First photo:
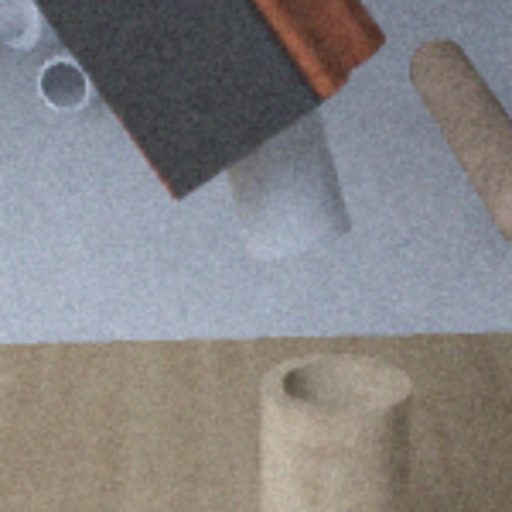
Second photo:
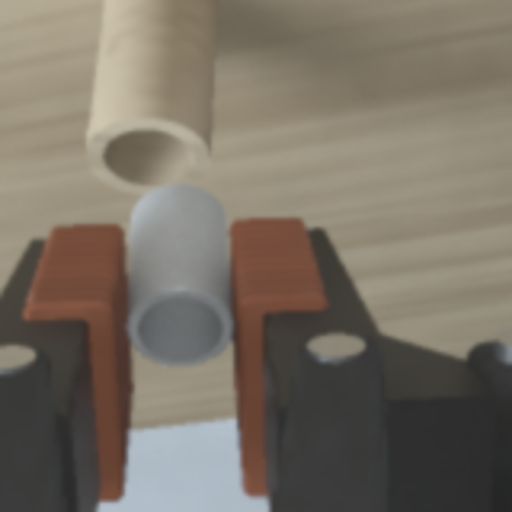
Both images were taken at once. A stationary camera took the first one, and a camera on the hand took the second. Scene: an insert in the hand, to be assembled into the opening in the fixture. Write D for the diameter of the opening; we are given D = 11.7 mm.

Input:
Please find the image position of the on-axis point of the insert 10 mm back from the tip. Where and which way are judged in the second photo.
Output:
(179, 276)
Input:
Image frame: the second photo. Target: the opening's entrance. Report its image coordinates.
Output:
(148, 158)
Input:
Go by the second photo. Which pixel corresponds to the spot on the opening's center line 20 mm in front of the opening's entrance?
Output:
(137, 290)
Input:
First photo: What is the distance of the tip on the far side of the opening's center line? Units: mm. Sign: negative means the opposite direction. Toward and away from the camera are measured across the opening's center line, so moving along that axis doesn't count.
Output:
5.7
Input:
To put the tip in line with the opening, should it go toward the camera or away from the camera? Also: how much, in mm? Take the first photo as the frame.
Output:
5.7 mm toward
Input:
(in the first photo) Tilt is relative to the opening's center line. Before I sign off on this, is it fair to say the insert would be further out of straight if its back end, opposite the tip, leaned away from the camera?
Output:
Yes
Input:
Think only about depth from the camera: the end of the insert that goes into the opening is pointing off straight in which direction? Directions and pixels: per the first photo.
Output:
Toward the camera
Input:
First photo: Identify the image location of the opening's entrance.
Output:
(336, 383)
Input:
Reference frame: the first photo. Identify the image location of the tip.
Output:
(300, 240)
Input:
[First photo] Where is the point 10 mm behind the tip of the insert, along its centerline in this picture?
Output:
(275, 151)
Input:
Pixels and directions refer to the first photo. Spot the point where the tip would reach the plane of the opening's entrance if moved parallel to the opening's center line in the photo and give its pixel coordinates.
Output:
(299, 361)
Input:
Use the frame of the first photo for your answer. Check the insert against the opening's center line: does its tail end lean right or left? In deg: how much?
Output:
16° left
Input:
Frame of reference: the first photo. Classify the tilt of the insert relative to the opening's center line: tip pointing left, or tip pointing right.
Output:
right
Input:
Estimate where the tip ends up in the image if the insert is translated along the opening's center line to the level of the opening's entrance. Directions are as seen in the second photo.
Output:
(184, 133)
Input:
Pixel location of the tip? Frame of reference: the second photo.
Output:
(178, 223)
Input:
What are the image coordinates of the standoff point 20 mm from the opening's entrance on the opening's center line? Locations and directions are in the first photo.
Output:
(338, 203)
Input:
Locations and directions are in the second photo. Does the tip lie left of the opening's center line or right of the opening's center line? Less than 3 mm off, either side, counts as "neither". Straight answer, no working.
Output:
right
